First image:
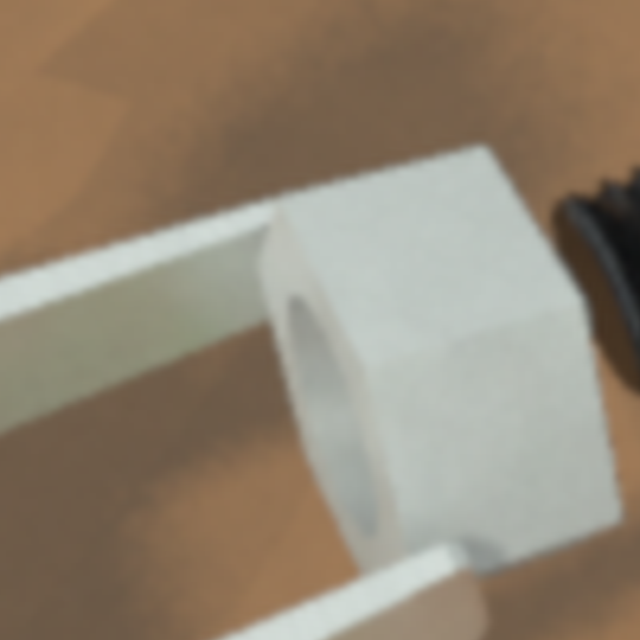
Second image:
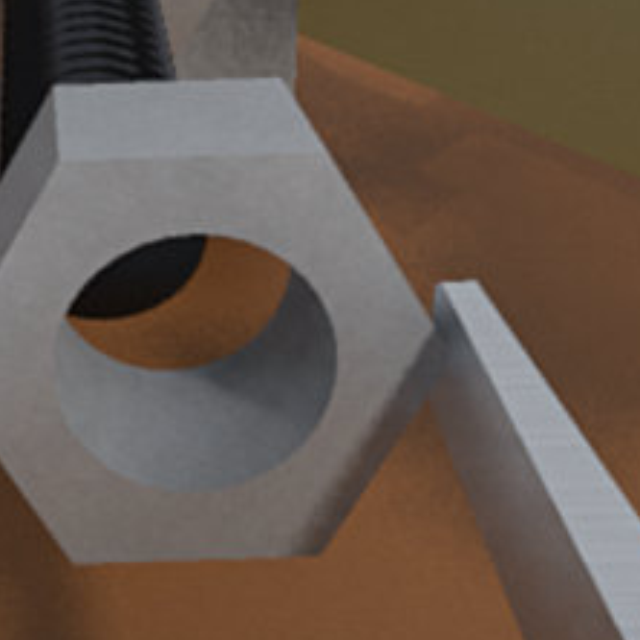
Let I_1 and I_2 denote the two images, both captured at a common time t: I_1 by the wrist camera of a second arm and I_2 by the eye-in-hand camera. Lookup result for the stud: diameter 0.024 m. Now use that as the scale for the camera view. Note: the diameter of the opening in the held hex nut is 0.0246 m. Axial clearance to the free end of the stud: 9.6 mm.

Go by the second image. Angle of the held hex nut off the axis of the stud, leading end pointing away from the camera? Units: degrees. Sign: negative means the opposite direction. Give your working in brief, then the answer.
Leading end at (169, 261)
20 mm back along its center line: (194, 363)
If it were straight, that would be at (192, 398)
The difference has a component of 32.3 px toward the camera
At about 9.07 px/mm, that's 32.3 / 9.07 = 3.6 mm
Its back end leans asin(3.6 / 20) = 10° that way, so its leading end points away from the camera
=> +10
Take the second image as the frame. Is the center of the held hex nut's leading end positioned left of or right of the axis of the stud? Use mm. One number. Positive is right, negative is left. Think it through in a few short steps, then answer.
Leading end at (169, 261), stud at (103, 239)
Gap along the axis ≈ 9.6 mm
Pushed straight on, it lands at (160, 208)
Its miss has a component of 60.2 px right
Scale that way ≈ 9.2 px/mm
Offset = 60.2 / 9.2 = 6.5 mm
=> +6.5
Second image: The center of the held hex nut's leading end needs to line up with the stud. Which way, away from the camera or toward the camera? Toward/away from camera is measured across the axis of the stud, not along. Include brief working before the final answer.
The second image: leading end at (169, 261), stud at (103, 239)
The first image: leading end at (529, 356), stud at (594, 301)
Let g be the gap along the axis, d the offset away from the second image's camera, and s the offset to the right in the second image
s ≈ 6.5 mm
In the second image it looks 2.7 mm out along the axis: 0.58 g + 0.82 d - 0.03 s = 2.7
In the first image it looks 8.2 mm out along the axis: 0.98 g + 0.13 d - 0.13 s = 8.2
Solving: g = 9.7 mm, d = -3.3 mm
=> away
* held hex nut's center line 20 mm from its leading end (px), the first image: (336, 416)
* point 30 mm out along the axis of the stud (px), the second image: (122, 437)
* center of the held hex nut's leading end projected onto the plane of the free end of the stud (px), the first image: (615, 318)
